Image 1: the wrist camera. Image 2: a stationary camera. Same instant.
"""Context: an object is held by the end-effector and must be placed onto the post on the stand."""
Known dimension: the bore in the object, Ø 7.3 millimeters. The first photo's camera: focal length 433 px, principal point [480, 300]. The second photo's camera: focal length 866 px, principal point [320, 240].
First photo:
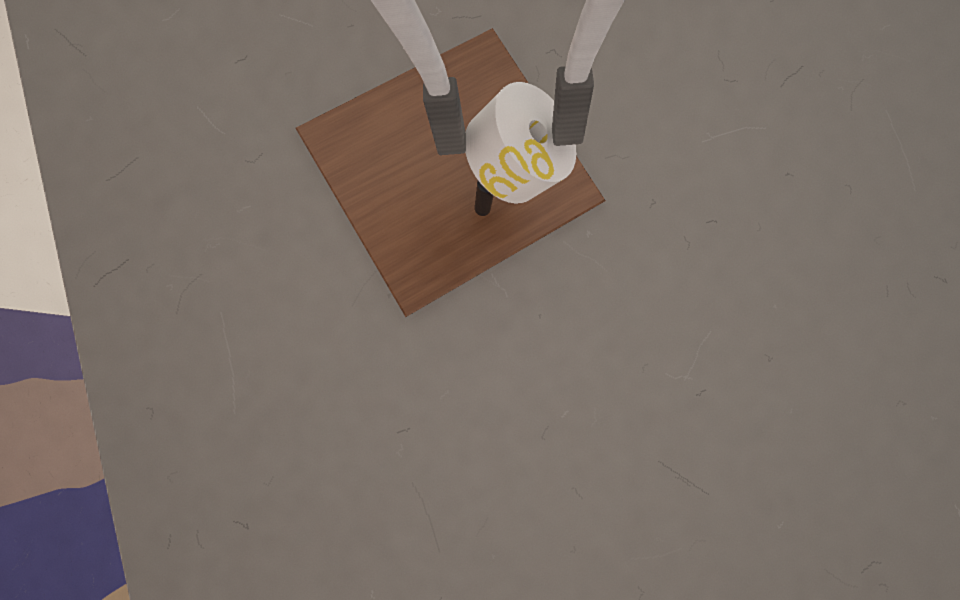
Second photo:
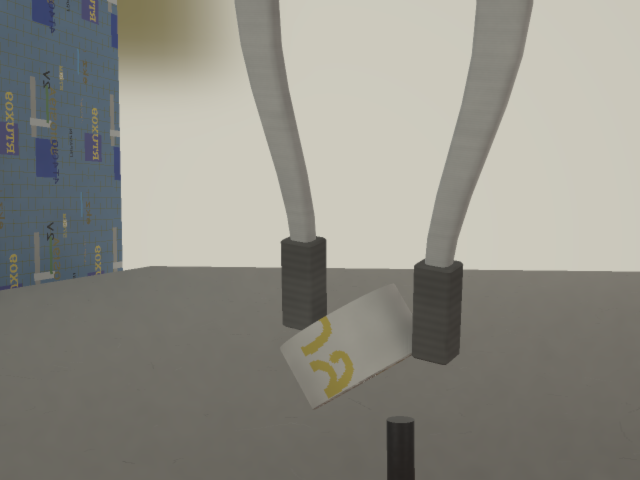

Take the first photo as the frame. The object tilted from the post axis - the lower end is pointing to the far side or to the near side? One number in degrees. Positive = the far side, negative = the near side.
-12

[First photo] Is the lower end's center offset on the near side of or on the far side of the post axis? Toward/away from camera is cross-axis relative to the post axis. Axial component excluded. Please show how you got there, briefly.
The first photo: lower end at [504, 158], post at [486, 183]
The second photo: lower end at [371, 377], post at [400, 419]
Let g be the gap along the axis, d the offset away from the first photo's camera, and s the offset to the right in the first photo
s ≈ 4.3 mm
In the first photo it looks 8.8 mm out along the axis: 0.4 g + 0.92 d - 0.03 s = 8.8
In the second photo it looks 9.6 mm out along the axis: 0.97 g - 0.19 d + 0.16 s = 9.6
Solving: g = 10.2 mm, d = 5.3 mm
Answer: Far side

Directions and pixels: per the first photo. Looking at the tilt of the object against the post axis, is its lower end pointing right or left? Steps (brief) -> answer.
Lower end at [504, 158]
10 mm back along its center line: [524, 142]
If it were straight, that would be at [508, 142]
The difference has a component of 16.0 px right
At about 3.27 px/mm, that's 16.0 / 3.27 = 4.9 mm
Its back end leans asin(4.9 / 10) = 29° that way, so its lower end points left
Answer: Left

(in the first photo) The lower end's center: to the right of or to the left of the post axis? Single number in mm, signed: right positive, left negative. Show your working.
Lower end at [504, 158], post at [486, 183]
Gap along the axis ≈ 10.3 mm
Pushed straight on, it lands at [501, 171]
Its miss has a component of 12.5 px right
Scale that way ≈ 2.87 px/mm
Offset = 12.5 / 2.87 = 4.4 mm
Answer: +4.4
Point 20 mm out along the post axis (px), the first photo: [491, 156]
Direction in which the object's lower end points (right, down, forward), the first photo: [-0.56, 0.21, 0.80]
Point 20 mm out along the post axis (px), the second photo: [399, 335]
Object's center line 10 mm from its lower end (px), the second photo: [350, 340]
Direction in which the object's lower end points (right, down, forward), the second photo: [0.49, 0.86, -0.18]
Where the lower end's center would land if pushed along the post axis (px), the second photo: [371, 420]
